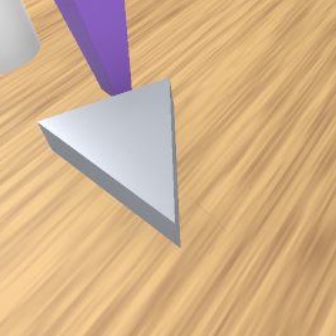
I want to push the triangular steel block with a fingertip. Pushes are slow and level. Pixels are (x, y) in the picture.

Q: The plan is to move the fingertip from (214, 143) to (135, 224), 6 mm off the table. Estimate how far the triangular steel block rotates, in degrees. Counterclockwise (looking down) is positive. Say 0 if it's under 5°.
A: -30
